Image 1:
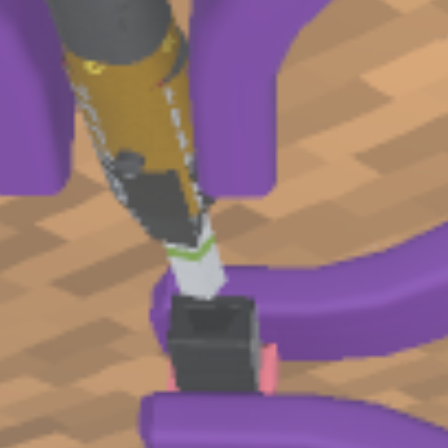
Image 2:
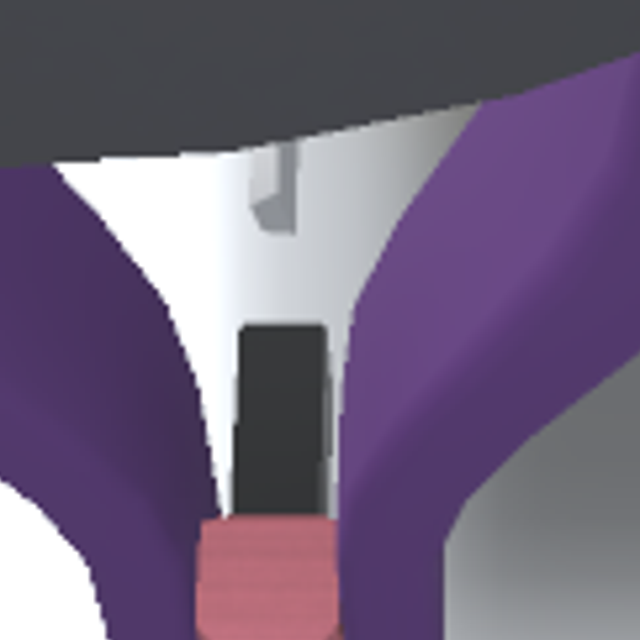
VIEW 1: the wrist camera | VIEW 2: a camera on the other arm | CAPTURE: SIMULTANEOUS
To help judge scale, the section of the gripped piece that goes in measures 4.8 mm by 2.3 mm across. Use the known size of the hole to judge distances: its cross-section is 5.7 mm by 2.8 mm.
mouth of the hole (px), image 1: [210, 318]
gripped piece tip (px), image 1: [199, 287]
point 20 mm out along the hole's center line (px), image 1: [195, 233]
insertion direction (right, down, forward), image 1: [0.02, 0.49, 0.87]
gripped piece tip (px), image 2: [270, 217]
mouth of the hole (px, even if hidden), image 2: [288, 355]
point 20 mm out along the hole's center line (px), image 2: [299, 119]
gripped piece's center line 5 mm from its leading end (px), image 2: [272, 161]
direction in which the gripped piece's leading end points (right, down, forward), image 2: [0.02, 0.87, -0.49]
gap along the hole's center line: 11.6 mm
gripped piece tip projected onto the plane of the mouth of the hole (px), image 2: [263, 356]
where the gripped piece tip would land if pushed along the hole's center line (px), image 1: [208, 333]
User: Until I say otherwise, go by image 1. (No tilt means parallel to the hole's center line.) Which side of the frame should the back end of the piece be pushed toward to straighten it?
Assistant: Right
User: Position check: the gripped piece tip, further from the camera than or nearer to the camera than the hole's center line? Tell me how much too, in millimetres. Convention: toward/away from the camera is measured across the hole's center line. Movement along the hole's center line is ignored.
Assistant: nearer, 1.6 mm
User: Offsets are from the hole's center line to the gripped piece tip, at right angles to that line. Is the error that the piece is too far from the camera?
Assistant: No
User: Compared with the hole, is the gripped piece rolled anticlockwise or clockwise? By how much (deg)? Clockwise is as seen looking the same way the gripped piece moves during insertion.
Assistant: clockwise, 12°
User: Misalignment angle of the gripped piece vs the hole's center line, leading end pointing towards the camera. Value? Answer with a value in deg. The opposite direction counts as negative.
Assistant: -1
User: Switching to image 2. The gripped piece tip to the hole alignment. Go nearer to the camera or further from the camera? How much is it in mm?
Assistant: nearer, 0.3 mm
